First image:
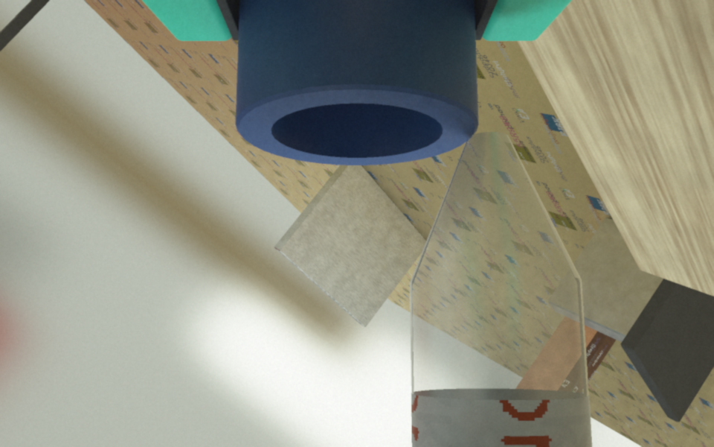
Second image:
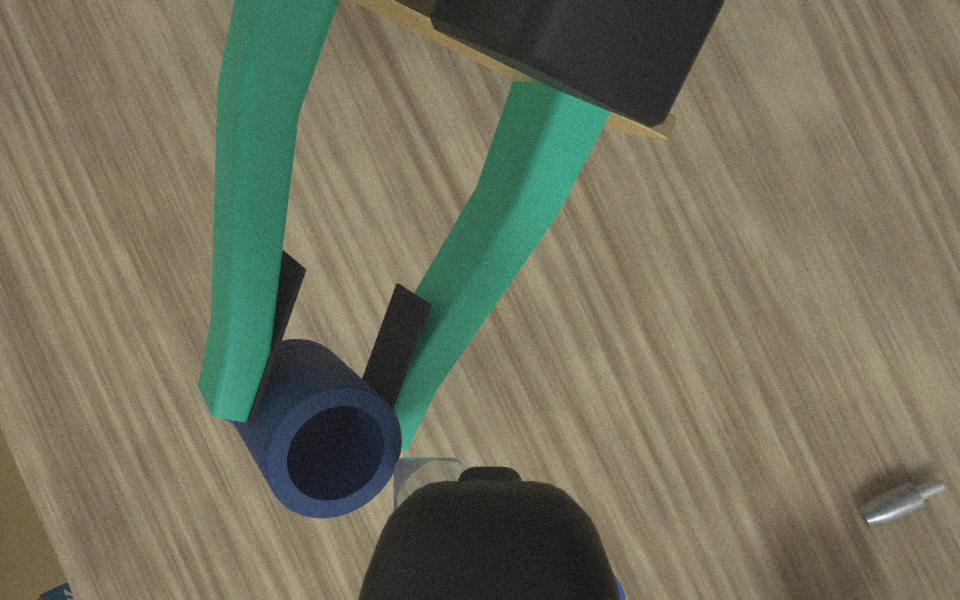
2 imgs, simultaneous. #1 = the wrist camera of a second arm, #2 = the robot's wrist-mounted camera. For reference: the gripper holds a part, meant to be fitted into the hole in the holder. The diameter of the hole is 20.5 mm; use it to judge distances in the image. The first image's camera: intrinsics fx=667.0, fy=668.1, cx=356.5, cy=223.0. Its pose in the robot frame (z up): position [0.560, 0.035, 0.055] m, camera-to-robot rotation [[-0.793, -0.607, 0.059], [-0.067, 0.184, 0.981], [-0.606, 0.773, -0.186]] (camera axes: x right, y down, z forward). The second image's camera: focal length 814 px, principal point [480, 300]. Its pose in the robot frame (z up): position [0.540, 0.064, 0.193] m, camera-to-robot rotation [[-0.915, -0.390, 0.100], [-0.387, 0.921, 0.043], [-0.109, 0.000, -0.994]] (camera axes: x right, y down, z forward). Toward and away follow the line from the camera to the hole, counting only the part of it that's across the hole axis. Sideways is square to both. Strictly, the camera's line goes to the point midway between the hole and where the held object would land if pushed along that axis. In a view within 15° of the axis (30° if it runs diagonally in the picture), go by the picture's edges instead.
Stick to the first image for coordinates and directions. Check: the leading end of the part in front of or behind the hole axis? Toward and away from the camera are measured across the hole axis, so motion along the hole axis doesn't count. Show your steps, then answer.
The first image: leading end at [487, 138], hole at [356, 134]
The second image: leading end at [404, 467], hole at [336, 453]
Let g be the gap along the axis, d the offset away from the first image's camera, and s the offset to the right in the first image
s ≈ 15.7 mm
In the first image it looks 0.5 mm out along the axis: 0.95 g + 0.31 d - 0.03 s = 0.5
In the second image it looks 9.1 mm across the axis (right is positive): -0.74 d + 0.67 s = 9.1
Solving: g = 0.4 mm, d = 1.9 mm
Answer: Behind

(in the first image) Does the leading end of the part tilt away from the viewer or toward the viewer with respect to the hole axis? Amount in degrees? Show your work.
If it were straight, the part would be seen about 72° from end-on
It's seen about 72° from end-on
Its rear end leans 72 - 72 = 0°
Answer: 0°
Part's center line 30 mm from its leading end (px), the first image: [497, 395]
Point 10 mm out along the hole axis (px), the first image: [356, 215]
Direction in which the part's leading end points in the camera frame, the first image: [0.00, -0.98, 0.18]
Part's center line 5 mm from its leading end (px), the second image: [414, 477]
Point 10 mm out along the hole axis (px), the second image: [353, 474]
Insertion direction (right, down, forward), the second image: [-0.47, -0.24, 0.85]
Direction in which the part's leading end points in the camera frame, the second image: [-0.47, -0.24, 0.85]
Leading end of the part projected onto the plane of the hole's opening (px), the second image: [403, 466]
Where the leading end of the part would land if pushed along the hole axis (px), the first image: [487, 134]
